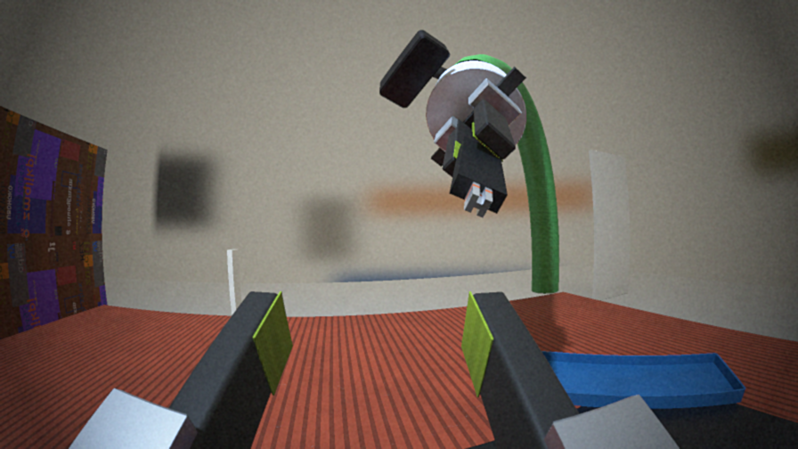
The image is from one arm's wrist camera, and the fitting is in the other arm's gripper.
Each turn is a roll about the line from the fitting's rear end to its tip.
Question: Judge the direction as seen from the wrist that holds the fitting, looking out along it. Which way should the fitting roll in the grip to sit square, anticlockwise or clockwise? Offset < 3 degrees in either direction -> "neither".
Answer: anticlockwise
